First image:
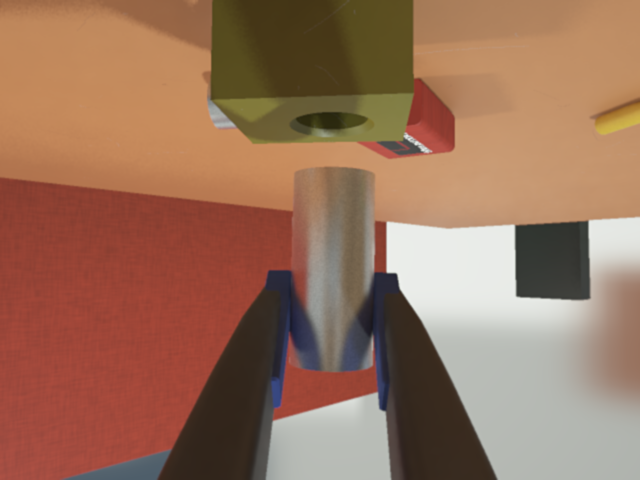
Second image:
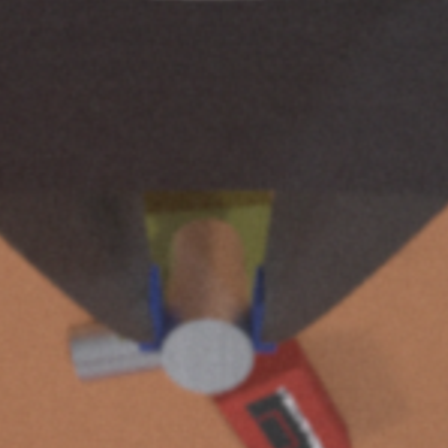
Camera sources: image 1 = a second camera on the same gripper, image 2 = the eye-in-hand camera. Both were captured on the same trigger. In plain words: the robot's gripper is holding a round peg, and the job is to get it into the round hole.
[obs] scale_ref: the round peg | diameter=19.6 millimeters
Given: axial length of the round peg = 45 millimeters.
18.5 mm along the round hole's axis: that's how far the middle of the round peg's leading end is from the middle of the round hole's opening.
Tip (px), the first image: (334, 175)
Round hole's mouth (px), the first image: (331, 125)
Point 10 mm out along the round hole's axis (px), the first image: (331, 160)
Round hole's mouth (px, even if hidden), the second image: (203, 283)
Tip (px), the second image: (207, 252)
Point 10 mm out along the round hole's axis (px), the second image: (204, 302)
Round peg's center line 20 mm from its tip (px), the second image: (207, 294)
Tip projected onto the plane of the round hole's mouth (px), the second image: (206, 219)
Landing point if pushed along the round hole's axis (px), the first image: (334, 99)
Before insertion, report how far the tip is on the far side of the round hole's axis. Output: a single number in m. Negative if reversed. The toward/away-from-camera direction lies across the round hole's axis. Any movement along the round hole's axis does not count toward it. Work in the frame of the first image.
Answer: -0.021
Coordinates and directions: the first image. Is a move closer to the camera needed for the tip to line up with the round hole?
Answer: No
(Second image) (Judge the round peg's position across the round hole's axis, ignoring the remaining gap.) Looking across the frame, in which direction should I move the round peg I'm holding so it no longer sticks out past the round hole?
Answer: To the left.
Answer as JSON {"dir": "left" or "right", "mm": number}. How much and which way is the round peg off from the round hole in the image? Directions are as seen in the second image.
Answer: {"dir": "right", "mm": 1}
